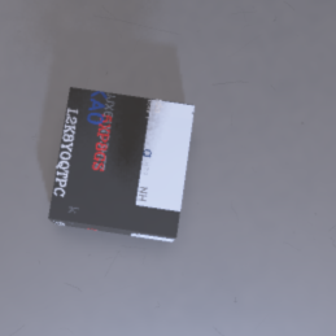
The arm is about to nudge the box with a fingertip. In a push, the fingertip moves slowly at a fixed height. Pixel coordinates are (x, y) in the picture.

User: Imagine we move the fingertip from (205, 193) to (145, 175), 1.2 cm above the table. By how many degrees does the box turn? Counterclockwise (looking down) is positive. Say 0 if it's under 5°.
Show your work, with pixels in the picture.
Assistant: In the picture, it goes mostly left.
The center of mass is at (122, 166).
The push's line passes through the center of mass.
Pushing left, through the center of mass, slides it with almost no turn.
Answer: 0
